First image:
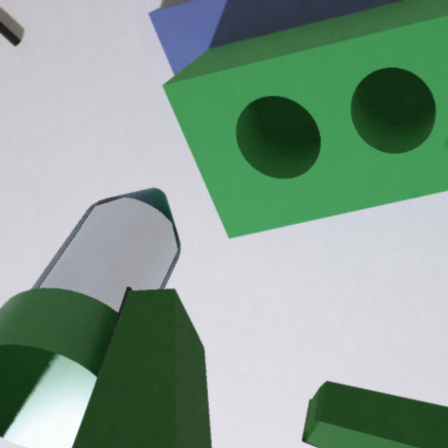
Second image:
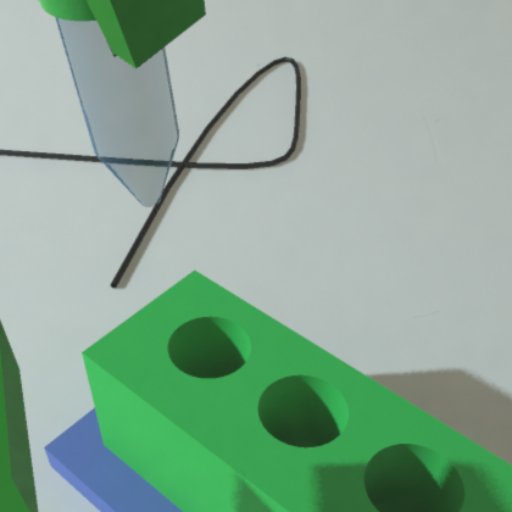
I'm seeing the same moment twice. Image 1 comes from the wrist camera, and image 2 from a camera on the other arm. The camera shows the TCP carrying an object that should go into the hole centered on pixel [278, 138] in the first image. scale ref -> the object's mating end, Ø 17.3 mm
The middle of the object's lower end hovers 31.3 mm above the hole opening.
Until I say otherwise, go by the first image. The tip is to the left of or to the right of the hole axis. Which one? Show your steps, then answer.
Tip at [155, 197], hole at [278, 138]
Gap along the axis ≈ 31.3 mm
Pushed straight in, it lands at [199, 146]
Its miss has a component of 80.6 px left
Scale that way ≈ 4.27 px/mm
Offset = 80.6 / 4.27 = 18.9 mm
Answer: Left
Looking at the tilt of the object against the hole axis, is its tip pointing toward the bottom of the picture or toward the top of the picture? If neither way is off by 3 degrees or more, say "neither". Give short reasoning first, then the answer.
Tip at [155, 197]
50 mm back along its center line: [58, 365]
If it were straight, that would be at [39, 332]
The difference has a component of 36.6 px toward the bottom of the picture
At about 6.17 px/mm, that's 36.6 / 6.17 = 5.9 mm
Its rear end leans asin(5.9 / 50) = 7° that way, so its tip points toward the top of the picture
Answer: Up
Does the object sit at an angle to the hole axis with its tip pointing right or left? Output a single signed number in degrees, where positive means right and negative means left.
-1
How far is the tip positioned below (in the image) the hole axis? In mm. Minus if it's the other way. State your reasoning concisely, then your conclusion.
Tip at [155, 197], hole at [278, 138]
Gap along the axis ≈ 31.3 mm
Pushed straight in, it lands at [199, 146]
Its miss has a component of 7.5 px toward the bottom of the picture
Scale that way ≈ 4.26 px/mm
Offset = 7.5 / 4.26 = 1.8 mm
Answer: 1.8
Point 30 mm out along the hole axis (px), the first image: [250, 185]
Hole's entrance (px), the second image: [209, 346]
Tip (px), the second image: [150, 200]
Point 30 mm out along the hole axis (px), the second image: [206, 248]
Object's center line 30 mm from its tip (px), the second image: [120, 72]
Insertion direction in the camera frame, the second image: [0.02, 0.65, 0.76]
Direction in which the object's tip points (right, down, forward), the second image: [0.11, 0.58, 0.81]
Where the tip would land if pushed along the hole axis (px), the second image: [160, 304]
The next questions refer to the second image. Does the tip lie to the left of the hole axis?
Yes
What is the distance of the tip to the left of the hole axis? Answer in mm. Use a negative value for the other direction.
11.1
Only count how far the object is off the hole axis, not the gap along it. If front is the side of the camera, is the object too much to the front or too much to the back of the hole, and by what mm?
Too much to the back, 15.3 mm.
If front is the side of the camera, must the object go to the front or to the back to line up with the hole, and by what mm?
To the front, 15.3 mm.
